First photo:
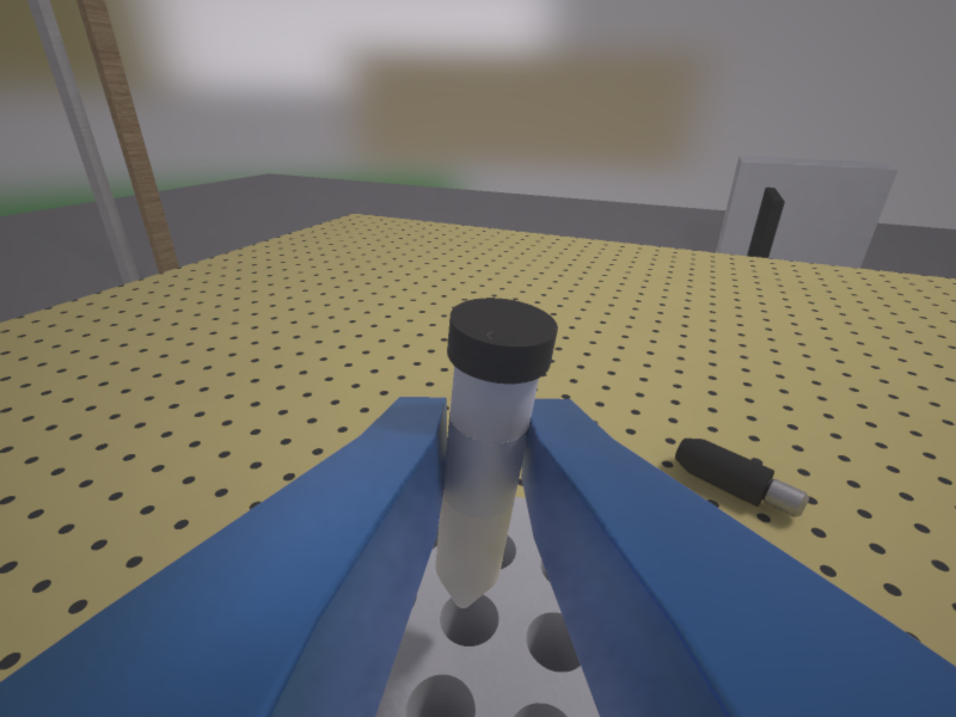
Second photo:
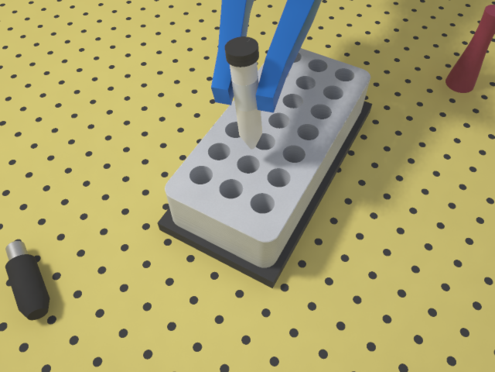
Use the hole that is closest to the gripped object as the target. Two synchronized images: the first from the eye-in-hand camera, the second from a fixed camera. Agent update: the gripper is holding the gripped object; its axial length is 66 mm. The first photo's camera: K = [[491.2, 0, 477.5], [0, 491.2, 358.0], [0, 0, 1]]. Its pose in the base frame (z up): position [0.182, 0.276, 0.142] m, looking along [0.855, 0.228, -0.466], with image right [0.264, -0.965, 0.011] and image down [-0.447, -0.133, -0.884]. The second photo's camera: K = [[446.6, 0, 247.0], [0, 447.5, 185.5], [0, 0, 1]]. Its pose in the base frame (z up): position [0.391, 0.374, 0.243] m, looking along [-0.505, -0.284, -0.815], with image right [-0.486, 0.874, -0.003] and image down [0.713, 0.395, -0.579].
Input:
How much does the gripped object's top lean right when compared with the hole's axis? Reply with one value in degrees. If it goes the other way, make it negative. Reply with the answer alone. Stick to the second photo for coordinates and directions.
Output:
-5
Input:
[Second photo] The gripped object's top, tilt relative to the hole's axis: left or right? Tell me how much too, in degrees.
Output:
5° left
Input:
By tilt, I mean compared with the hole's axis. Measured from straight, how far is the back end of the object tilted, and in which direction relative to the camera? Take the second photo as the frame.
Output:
4°, away from the camera
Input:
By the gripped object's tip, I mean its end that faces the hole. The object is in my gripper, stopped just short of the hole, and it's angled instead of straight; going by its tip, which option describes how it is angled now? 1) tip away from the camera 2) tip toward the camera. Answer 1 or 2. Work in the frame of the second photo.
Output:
2
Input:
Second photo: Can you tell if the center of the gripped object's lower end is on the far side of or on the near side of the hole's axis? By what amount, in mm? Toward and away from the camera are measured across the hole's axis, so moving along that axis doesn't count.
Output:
4 mm to the far side
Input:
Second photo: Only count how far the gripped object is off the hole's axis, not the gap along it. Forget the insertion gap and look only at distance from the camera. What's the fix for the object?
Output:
Move it toward the camera.
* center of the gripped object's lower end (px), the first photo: (462, 601)
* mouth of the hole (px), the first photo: (469, 617)
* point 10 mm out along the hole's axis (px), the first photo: (469, 588)
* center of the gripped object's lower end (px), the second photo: (252, 147)
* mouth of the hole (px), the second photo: (248, 164)
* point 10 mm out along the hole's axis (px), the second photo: (248, 153)
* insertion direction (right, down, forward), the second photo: [0.00, 0.58, 0.82]
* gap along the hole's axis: 11 mm
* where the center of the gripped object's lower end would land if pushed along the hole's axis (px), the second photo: (252, 159)
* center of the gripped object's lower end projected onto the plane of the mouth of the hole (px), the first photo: (462, 634)
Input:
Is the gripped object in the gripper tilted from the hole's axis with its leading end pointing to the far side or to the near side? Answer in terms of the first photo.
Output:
far side
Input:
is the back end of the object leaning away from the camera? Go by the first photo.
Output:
no
